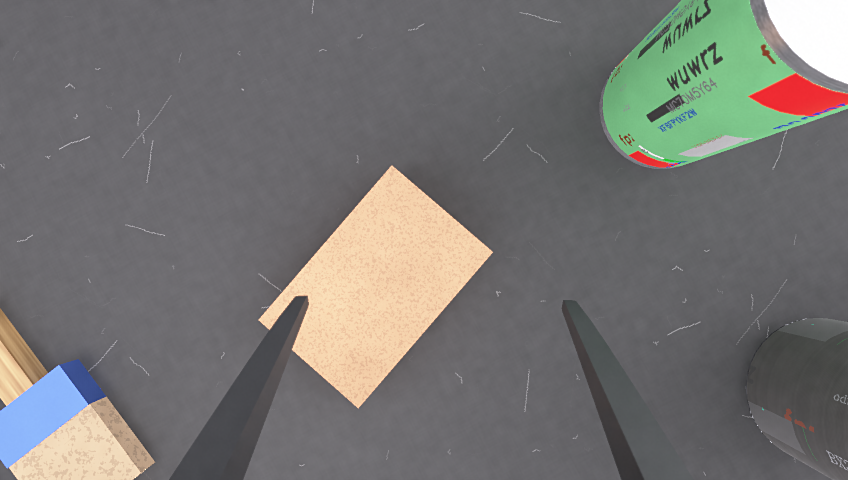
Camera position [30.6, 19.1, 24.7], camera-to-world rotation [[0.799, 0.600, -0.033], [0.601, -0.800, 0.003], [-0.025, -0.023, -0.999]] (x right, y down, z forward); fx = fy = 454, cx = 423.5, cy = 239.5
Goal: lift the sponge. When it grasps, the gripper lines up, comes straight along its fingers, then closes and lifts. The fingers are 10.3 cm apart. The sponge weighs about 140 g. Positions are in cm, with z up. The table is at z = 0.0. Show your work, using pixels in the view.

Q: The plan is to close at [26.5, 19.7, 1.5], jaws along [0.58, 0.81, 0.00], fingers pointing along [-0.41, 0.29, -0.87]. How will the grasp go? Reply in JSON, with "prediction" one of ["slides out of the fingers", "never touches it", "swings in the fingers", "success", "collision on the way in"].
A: Open fingertips: [284, 222] and [474, 161]
Their height above the table: 1.5 cm
Way in: clear.
The fingers overlap it by 1.6 cm from their tips.
They meet a corner or a slope.
That's too steep for friction to hold.
Answer: {"prediction": "slides out of the fingers"}
